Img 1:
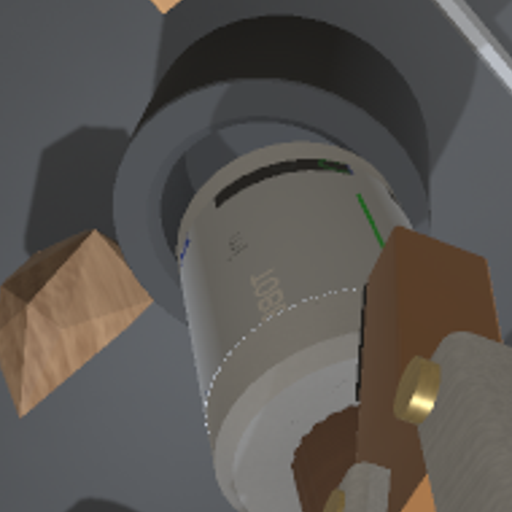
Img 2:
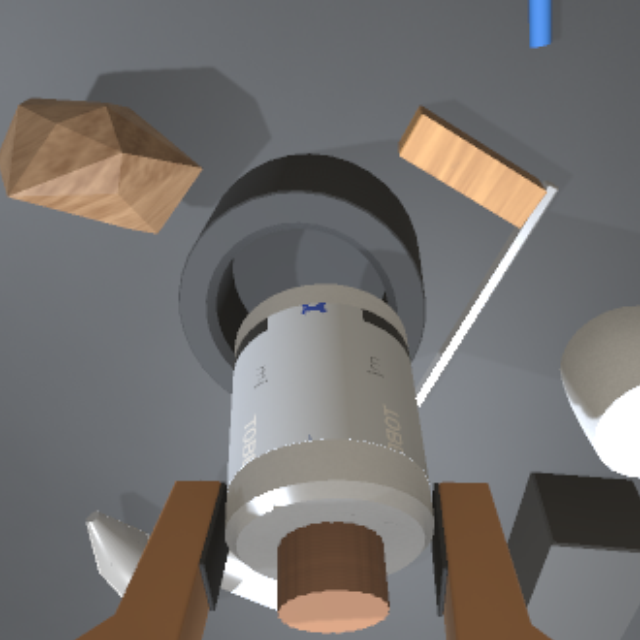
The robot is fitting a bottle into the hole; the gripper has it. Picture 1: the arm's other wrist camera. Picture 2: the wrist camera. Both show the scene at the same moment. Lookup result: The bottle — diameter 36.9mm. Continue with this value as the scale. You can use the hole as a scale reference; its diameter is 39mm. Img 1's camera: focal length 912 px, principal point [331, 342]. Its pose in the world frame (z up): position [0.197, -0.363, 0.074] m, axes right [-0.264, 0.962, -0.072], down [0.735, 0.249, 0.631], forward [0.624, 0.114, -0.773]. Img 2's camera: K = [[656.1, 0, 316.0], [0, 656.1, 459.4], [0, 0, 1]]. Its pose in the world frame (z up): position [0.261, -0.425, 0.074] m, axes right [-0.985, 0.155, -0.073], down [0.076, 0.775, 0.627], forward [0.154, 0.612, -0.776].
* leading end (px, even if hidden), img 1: [288, 238]
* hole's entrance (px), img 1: [269, 231]
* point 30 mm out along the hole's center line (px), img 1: [244, 340]
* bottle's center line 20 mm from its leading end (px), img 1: [314, 312]
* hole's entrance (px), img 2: [301, 318]
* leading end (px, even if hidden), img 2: [320, 344]
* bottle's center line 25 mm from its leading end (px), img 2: [325, 437]
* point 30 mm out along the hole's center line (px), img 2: [286, 392]
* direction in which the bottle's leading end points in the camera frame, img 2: [-0.03, -0.82, 0.57]
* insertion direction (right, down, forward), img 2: [0.07, -0.63, 0.78]
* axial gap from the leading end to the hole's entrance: 7 mm
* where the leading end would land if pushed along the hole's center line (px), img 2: [323, 329]
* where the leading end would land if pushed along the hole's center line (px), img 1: [293, 214]

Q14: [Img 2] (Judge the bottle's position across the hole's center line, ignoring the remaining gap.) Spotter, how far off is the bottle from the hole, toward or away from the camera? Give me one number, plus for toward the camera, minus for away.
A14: -2 mm

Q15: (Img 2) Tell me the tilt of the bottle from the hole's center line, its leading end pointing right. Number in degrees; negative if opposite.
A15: -8

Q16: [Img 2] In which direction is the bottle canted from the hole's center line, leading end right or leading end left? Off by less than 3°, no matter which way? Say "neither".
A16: left

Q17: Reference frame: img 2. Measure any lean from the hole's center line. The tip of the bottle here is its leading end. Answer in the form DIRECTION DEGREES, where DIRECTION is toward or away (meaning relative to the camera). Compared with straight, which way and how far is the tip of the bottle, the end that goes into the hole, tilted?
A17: toward 15

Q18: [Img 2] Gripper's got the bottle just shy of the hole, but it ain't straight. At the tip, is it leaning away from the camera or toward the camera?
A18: Toward

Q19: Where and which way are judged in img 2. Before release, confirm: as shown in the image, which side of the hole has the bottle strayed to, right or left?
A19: Right
